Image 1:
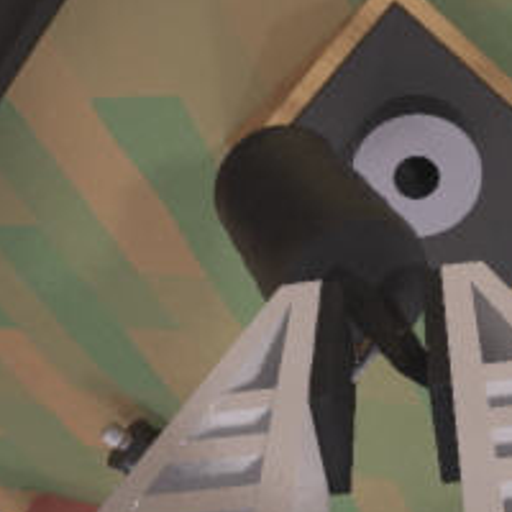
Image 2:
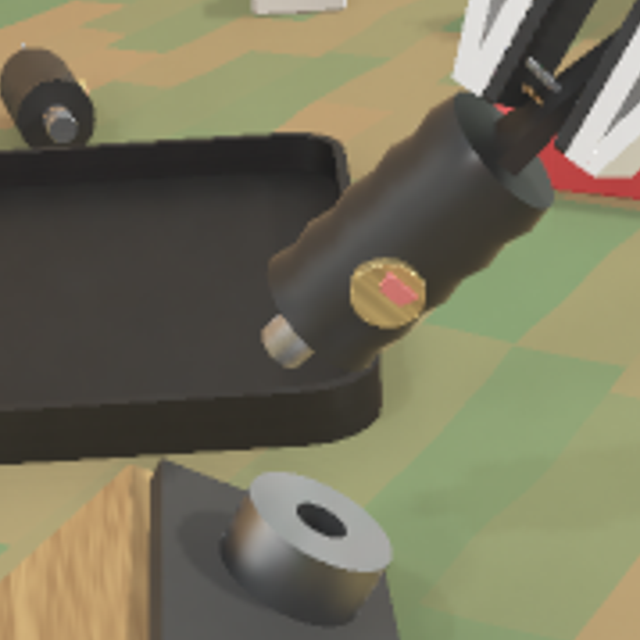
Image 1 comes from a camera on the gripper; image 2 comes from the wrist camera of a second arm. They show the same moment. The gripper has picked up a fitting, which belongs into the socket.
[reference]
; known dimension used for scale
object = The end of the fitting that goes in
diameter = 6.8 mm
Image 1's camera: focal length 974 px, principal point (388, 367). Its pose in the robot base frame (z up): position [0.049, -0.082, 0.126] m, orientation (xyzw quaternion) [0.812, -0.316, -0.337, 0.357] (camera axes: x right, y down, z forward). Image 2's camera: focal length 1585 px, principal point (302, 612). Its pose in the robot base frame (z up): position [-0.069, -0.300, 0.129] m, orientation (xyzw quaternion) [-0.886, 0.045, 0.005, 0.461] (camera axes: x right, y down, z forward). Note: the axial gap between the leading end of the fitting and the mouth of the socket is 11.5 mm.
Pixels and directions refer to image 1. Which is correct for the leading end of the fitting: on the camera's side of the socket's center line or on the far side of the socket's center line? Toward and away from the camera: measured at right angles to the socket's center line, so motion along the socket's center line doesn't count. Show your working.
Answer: Image 1: leading end at (266, 171), socket at (416, 177)
Image 2: leading end at (280, 347), socket at (321, 520)
Let g be the gap along the axis, d the offset away from image 1's camera, and s the offset to the right in image 1
s ≈ -22.5 mm
In image 1 it looks -2.3 mm out along the axis: 0.39 g + 0.91 d + 0.17 s = -2.3
In image 2 it looks 17.3 mm out along the axis: 0.9 g - 0.35 d - 0.25 s = 17.3
Solving: g = 11.7 mm, d = -3.3 mm
=> camera's side
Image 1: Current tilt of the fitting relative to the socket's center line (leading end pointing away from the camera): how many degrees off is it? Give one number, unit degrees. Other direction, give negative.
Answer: 5
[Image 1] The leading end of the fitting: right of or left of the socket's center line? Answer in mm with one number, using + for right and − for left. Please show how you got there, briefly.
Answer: Leading end at (266, 171), socket at (416, 177)
Gap along the axis ≈ 11.5 mm
Pushed straight in, it lands at (274, 142)
Its miss has a component of 144.6 px left
Scale that way ≈ 6.42 px/mm
Offset = 144.6 / 6.42 = 22.5 mm
=> -22.5
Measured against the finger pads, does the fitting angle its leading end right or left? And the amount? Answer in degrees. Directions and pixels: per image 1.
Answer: left, 21 deg
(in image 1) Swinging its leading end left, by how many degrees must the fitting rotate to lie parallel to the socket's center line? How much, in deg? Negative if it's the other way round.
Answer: -20
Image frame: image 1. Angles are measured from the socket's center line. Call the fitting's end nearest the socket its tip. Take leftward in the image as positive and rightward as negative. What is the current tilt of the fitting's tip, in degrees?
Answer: 20°
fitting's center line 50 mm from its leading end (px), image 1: (387, 331)
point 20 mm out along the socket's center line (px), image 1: (420, 234)
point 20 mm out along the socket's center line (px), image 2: (394, 393)
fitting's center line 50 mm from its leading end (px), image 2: (562, 98)
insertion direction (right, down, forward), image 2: [-0.44, 0.75, 0.49]
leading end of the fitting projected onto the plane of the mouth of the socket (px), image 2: (243, 417)
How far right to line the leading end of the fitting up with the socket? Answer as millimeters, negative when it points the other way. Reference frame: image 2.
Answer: 15.7
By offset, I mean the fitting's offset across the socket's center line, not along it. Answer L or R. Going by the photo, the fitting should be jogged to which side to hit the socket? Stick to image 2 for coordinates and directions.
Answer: R
